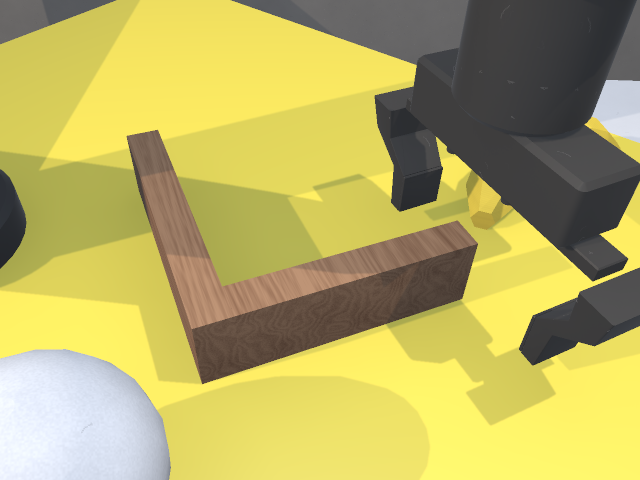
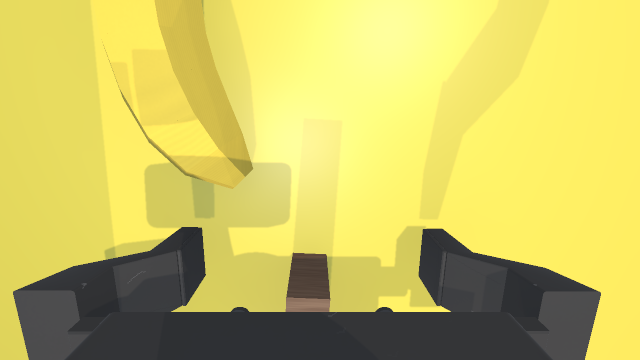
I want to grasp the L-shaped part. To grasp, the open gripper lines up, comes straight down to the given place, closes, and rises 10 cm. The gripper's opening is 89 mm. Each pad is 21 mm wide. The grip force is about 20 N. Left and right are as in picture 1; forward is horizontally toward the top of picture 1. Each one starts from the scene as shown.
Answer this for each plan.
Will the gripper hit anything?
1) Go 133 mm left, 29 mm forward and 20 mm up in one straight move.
Yes
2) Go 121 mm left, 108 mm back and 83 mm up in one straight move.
No
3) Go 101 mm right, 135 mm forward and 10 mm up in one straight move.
No
